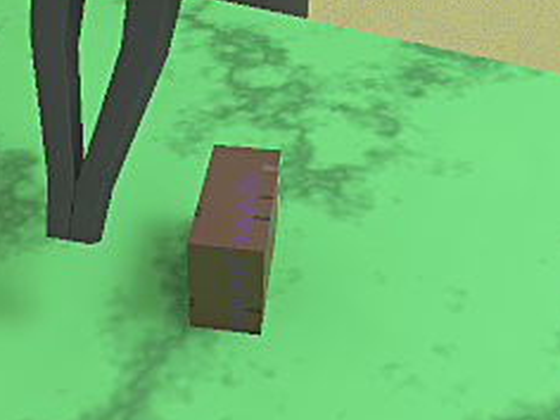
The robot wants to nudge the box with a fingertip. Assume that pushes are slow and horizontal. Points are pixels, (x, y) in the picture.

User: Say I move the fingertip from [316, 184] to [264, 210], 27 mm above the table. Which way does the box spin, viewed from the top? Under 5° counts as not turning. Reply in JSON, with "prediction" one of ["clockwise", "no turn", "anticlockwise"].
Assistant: {"prediction": "anticlockwise"}
